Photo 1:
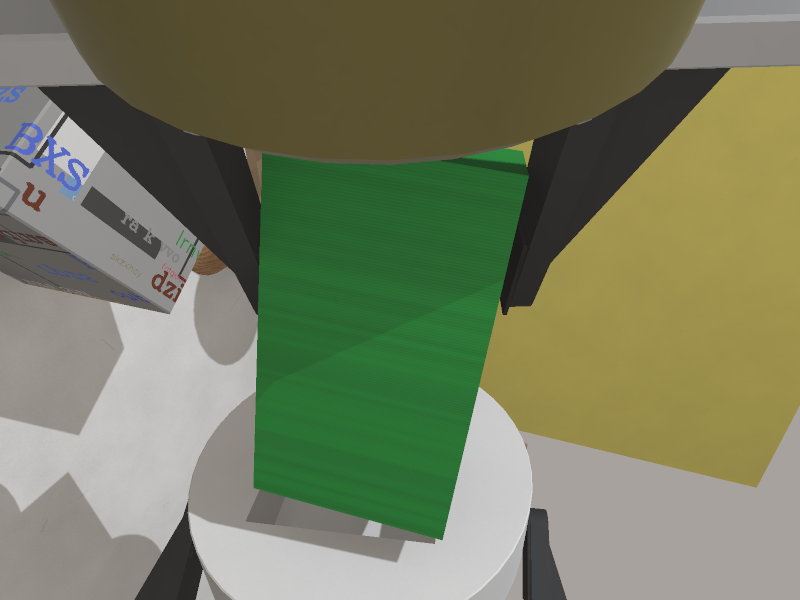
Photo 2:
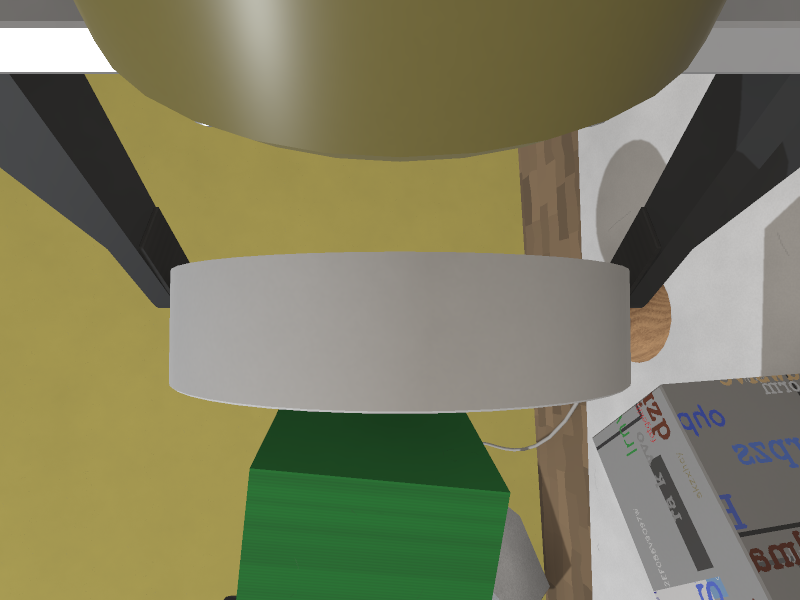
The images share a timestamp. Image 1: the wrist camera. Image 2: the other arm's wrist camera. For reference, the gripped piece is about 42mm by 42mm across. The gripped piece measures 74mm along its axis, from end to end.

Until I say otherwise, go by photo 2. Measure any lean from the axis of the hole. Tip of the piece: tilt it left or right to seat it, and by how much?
Left by 8°
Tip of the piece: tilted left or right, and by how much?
Right by 8°
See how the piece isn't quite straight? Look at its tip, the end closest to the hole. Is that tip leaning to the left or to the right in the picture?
Right
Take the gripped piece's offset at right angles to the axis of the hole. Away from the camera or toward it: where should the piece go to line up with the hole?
Away from it
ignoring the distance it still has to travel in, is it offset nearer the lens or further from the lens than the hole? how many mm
nearer the lens, 7 mm
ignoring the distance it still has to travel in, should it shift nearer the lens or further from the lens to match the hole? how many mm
further from the lens, 7 mm
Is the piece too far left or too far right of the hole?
left
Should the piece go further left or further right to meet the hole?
right
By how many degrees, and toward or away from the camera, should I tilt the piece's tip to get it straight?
9 degrees, away from the camera.
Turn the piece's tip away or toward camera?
away
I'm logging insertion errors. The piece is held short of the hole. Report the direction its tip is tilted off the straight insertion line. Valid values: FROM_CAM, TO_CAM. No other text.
TO_CAM
